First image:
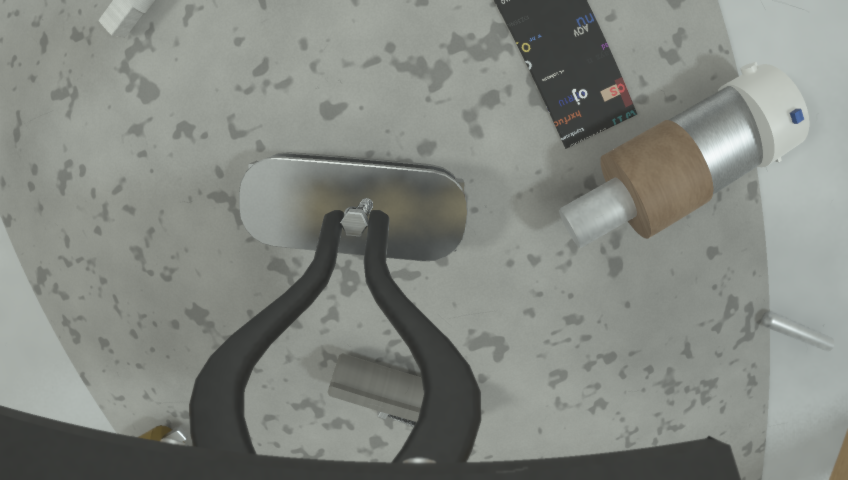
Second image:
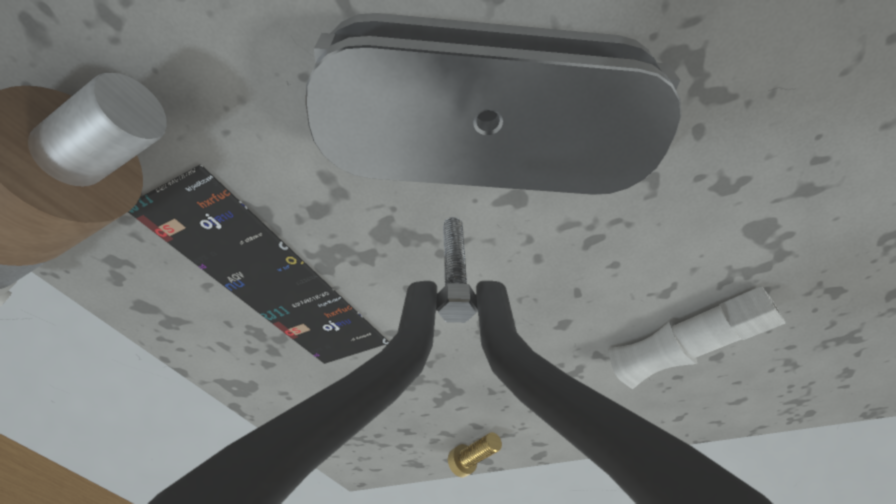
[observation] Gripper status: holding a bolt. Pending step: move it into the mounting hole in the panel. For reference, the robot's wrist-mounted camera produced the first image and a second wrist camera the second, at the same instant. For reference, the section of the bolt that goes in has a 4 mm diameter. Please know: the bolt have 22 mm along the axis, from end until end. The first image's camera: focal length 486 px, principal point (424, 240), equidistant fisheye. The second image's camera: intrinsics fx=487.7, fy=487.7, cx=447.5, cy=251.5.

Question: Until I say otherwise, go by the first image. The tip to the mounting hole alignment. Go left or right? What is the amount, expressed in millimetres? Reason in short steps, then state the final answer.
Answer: Tip at (366, 204), mounting hole at (353, 215)
Gap along the axis ≈ 23.4 mm
Pushed straight in, it lands at (374, 189)
Its miss has a component of 22.4 px right
Scale that way ≈ 2.87 px/mm
Offset = 22.4 / 2.87 = 7.8 mm
Final answer: Left, 7.8 mm
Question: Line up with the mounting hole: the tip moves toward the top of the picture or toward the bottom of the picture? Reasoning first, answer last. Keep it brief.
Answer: Tip at (366, 204), mounting hole at (353, 215)
Gap along the axis ≈ 23.4 mm
Pushed straight in, it lands at (374, 189)
Its miss has a component of 25.5 px toward the top of the picture
Scale that way ≈ 2.83 px/mm
Offset = 25.5 / 2.83 = 9.0 mm
Final answer: Down
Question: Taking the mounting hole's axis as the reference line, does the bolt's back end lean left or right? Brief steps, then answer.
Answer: Tip at (366, 204)
20 mm back along its center line: (355, 222)
If it were straight, that would be at (358, 221)
The difference has a component of 2.7 px left
At about 3.86 px/mm, that's 2.7 / 3.86 = 0.7 mm
Its back end leans asin(0.7 / 20) = 2° that way, so its tip points right
Final answer: Left
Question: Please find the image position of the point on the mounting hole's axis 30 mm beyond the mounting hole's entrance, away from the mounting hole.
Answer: (338, 240)
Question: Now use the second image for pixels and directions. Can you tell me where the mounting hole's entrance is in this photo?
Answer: (488, 122)
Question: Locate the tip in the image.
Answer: (452, 223)
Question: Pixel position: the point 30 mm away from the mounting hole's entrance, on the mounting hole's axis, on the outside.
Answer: (496, 210)
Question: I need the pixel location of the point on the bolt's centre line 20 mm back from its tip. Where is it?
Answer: (456, 301)
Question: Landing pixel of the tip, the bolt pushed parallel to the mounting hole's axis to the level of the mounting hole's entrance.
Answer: (453, 157)
